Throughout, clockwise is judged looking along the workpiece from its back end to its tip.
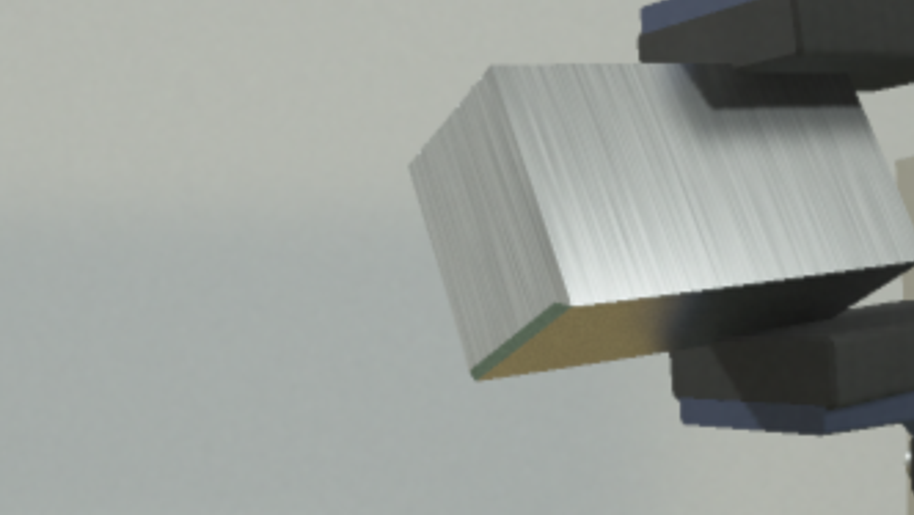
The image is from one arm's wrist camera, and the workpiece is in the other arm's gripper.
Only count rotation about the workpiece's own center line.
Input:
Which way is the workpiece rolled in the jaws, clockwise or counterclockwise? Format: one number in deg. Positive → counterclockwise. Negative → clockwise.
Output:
-22
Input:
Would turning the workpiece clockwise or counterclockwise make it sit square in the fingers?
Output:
counterclockwise
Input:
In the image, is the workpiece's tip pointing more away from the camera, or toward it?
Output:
toward
